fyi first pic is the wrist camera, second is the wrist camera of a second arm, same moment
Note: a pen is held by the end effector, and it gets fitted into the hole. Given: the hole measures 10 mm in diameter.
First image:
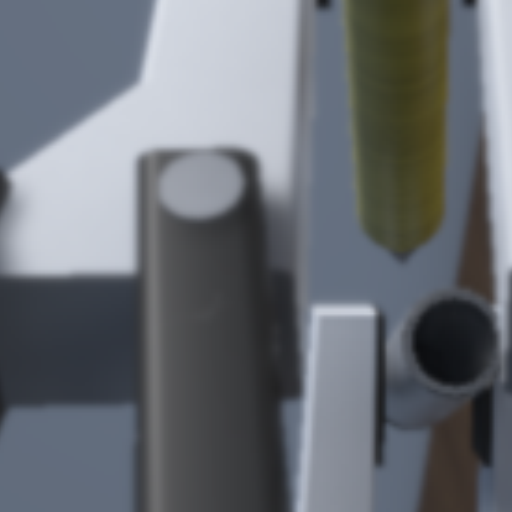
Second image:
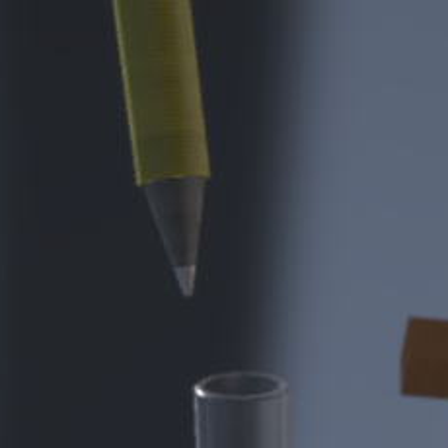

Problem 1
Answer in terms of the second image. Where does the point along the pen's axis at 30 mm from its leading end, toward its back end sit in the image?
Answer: (157, 48)

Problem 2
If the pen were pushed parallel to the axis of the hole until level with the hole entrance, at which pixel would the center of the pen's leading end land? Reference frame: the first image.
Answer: (393, 274)

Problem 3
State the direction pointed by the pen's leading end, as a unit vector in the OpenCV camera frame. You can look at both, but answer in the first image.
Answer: [0.00, 0.58, 0.81]

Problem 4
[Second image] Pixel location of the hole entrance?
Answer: (242, 384)

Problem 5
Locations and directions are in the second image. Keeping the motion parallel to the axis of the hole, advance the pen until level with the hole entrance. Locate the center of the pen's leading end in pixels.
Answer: (190, 369)

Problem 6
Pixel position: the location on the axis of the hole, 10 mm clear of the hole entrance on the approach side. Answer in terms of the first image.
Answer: (465, 331)

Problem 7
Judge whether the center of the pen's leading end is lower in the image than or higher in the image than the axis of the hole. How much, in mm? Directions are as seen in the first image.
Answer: higher, 7.5 mm

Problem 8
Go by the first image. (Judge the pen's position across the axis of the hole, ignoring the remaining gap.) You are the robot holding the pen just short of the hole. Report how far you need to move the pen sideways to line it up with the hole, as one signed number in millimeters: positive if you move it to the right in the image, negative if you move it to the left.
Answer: +7.0 mm

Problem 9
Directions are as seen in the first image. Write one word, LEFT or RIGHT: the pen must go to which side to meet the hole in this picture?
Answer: RIGHT

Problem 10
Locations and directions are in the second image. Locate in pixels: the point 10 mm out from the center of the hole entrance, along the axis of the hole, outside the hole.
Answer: (240, 307)

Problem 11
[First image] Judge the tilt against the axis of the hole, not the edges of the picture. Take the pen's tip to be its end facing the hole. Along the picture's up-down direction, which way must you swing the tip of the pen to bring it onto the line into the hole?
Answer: Upward

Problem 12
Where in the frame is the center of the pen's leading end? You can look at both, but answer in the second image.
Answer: (187, 294)

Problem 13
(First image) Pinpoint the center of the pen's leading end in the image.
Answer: (401, 260)

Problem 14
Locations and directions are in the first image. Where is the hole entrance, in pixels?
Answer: (454, 341)

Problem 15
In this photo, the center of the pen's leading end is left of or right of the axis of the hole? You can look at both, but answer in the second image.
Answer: left

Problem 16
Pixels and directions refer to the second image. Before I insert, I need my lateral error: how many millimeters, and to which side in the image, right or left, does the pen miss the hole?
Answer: 6.7 mm, left
